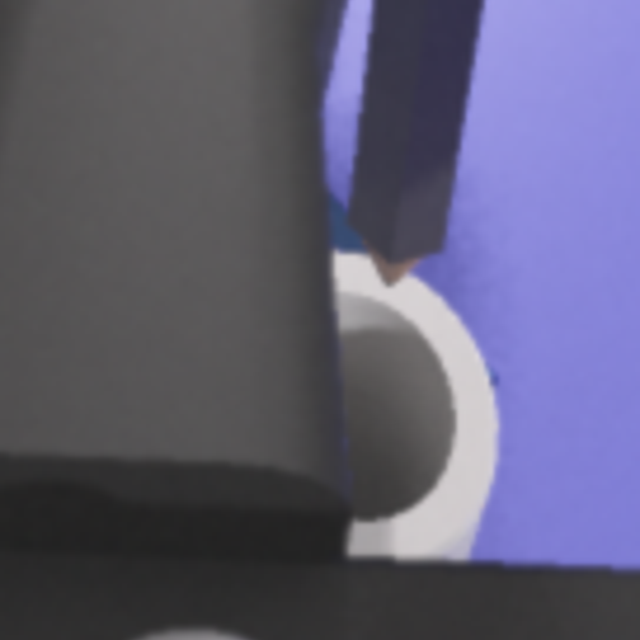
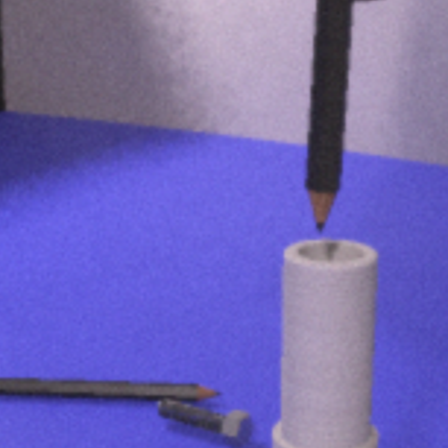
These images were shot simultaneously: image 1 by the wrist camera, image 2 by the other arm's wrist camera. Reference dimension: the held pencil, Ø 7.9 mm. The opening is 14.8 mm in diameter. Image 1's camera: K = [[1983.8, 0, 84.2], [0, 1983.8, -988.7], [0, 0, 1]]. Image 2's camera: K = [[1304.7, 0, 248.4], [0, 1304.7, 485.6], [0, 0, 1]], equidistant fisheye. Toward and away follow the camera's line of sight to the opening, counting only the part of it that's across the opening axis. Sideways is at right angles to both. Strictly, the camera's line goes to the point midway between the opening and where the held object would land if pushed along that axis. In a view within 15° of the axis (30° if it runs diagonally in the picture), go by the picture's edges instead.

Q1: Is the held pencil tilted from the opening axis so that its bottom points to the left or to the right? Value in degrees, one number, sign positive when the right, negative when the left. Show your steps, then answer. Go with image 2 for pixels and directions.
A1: Bottom at x=319, y=232
30 mm back along its center line: x=328, y=95
If it were straight, that would be at x=323, y=94
The difference has a component of 5.9 px to the right
At about 4.84 px/mm, that's 5.9 / 4.84 = 1.2 mm
Its top leans asin(1.2 / 30) = 2° that way, so its bottom points to the left
Answer: -2
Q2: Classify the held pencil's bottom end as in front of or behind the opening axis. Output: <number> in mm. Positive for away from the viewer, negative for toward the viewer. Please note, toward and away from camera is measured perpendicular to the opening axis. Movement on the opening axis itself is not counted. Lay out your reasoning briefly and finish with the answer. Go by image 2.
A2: Image 2: bottom at x=319, y=232, opening at x=331, y=252
Image 1: bottom at x=388, y=282, opening at x=353, y=402
Let g be the gap along the axis, d the offset away from image 2's camera, and s the offset to the right in image 2
s ≈ -2.5 mm
In image 2 it looks 4.3 mm out along the axis: 0.96 g + 0.3 d = 4.3
In image 1 it looks 7.8 mm out along the axis: 0.42 g - 0.85 d - 0.31 s = 7.8
Solving: g = 6.1 mm, d = -5.2 mm
Answer: -5.2
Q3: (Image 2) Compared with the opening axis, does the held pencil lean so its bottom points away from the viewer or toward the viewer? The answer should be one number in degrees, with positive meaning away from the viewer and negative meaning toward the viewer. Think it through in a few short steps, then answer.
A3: If it were straight, the held pencil would be seen about 74° from end-on
It's seen about 73° from end-on
Its top leans 74 - 73 = 1° toward the viewer, so its bottom points away from the viewer
Answer: 1
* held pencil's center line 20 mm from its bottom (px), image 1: x=410, y=127
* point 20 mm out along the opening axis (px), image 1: x=384, y=258
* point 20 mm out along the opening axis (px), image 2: x=333, y=163
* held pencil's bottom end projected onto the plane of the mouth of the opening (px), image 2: x=319, y=259
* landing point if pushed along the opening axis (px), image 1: x=379, y=323
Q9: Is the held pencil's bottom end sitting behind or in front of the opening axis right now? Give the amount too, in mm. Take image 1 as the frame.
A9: 5.8 mm behind
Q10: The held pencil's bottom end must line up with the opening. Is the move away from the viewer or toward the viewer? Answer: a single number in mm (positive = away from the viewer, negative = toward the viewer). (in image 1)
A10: -5.8
